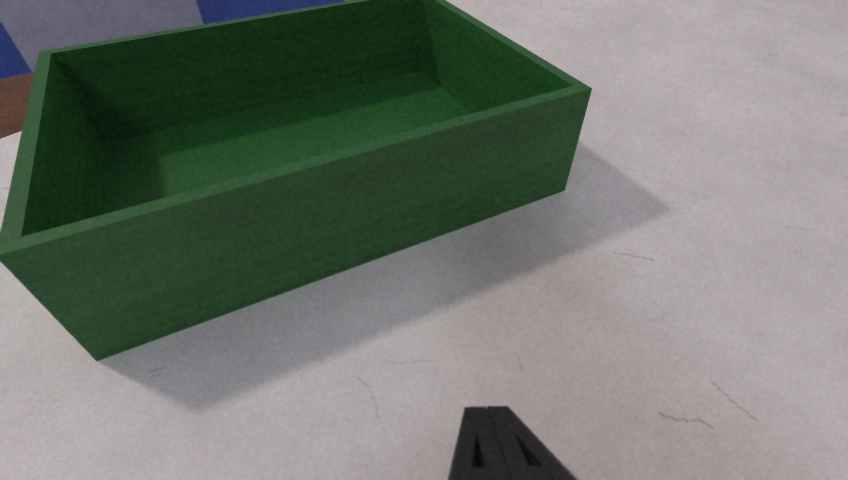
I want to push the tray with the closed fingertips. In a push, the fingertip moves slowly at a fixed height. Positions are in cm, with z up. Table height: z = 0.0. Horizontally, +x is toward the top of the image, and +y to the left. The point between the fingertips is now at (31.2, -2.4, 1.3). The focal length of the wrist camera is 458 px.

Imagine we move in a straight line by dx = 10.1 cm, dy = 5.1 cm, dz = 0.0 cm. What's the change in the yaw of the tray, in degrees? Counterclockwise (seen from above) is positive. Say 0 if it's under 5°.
0

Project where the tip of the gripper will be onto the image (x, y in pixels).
(318, 147)

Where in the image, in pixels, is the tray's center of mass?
(310, 138)

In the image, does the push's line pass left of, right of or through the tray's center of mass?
Through it

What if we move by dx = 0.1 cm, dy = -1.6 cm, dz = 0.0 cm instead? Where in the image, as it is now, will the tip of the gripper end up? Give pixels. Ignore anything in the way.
(563, 419)

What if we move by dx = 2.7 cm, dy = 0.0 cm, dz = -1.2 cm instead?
(472, 341)

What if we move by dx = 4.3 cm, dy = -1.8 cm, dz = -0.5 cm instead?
(533, 278)

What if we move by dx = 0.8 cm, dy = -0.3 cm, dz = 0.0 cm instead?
(496, 389)

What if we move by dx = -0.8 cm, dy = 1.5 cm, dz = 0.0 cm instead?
(413, 466)

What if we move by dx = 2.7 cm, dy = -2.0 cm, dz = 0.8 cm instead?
(564, 295)
